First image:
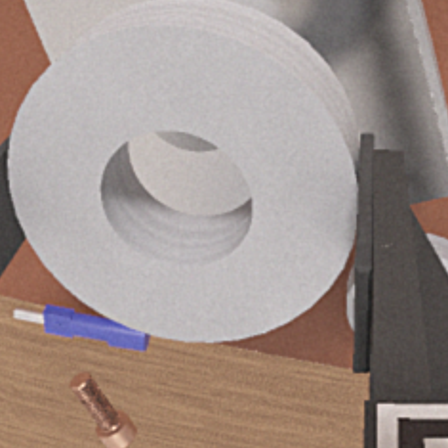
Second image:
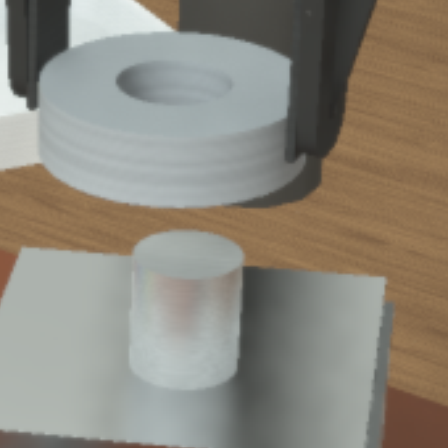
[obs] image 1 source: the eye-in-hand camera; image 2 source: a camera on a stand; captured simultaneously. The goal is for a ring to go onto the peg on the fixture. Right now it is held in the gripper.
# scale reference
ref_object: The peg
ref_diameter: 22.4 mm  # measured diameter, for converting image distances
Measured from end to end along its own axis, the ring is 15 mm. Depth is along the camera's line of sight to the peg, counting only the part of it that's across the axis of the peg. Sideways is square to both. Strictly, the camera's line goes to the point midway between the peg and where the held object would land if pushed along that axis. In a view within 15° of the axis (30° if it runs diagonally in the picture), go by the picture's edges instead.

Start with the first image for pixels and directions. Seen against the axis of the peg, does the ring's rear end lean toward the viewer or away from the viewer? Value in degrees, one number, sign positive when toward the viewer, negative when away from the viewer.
0
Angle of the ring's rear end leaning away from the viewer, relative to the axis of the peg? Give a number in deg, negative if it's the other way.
0
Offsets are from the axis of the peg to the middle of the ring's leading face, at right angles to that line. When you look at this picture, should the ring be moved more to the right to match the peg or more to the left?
left
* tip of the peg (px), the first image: [193, 98]
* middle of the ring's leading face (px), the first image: [196, 155]
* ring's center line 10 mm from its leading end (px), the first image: [182, 185]
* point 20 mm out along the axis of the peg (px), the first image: [168, 146]
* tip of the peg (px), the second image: [188, 254]
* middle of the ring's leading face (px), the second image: [171, 151]
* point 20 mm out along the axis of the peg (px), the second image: [192, 164]
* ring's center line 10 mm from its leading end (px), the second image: [173, 105]
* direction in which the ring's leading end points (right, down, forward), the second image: [0.01, 0.88, 0.48]
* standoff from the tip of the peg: 21.3 mm
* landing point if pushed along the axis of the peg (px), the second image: [167, 247]
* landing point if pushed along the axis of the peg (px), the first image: [220, 103]
